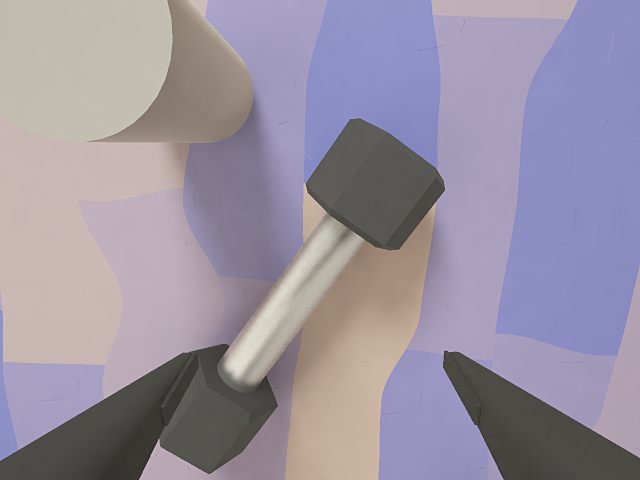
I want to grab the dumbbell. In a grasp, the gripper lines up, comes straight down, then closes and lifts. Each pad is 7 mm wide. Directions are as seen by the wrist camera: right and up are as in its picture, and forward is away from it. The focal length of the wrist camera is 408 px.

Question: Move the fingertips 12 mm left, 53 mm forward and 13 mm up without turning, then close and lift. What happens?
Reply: It slips out of the fingers as they lift.

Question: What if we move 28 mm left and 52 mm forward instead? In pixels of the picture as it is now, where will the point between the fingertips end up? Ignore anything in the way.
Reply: (261, 327)
